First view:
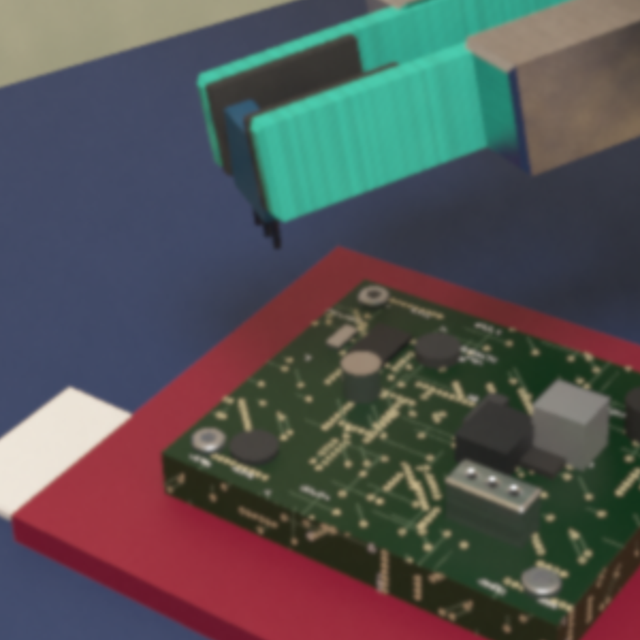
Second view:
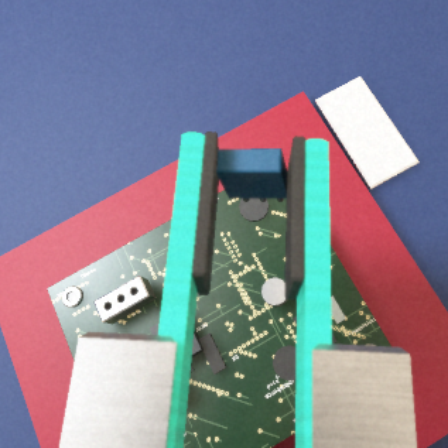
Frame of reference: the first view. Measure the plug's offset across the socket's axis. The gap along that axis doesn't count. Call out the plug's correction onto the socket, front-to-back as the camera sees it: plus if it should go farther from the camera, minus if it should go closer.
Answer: -25.0 mm
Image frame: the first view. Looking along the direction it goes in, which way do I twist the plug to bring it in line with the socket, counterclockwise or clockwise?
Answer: Twist it 31° counterclockwise.
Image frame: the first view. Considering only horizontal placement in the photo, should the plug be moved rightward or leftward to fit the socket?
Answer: It should be moved rightward.
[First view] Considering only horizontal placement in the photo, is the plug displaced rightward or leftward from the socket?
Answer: It's displaced leftward.
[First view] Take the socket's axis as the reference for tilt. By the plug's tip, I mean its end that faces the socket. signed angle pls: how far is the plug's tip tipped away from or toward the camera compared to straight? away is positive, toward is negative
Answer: +4°
